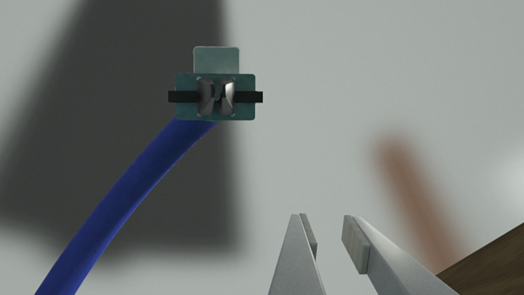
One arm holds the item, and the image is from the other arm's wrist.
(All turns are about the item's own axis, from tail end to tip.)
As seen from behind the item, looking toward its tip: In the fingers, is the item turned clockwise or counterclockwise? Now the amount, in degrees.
counterclockwise, 16°
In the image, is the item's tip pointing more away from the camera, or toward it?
toward
